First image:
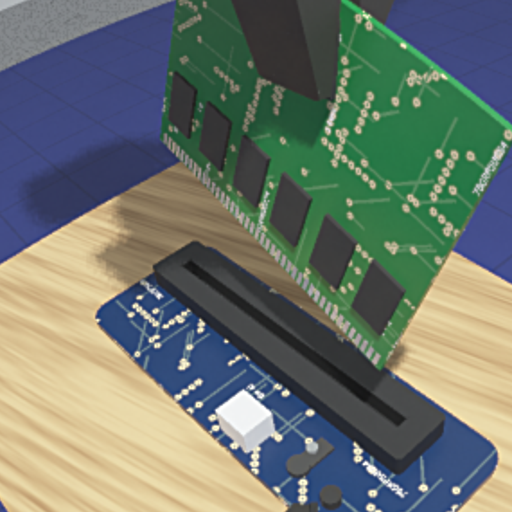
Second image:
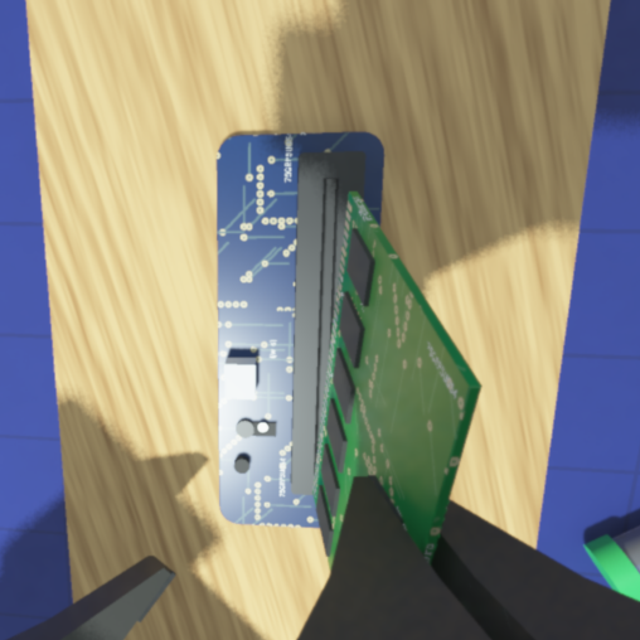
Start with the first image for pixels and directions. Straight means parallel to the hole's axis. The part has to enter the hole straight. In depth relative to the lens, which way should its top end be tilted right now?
Away from the lens
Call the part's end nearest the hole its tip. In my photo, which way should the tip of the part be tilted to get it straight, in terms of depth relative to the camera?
Toward the camera
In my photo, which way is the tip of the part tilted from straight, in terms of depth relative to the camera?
Away from the camera
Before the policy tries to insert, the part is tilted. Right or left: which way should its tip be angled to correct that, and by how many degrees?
Right, 15 degrees
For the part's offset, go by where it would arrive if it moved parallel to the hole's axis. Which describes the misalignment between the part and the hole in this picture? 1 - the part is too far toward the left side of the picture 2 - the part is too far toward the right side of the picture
1
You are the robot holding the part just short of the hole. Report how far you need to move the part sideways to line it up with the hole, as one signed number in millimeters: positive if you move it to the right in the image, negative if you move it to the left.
+1.7 mm
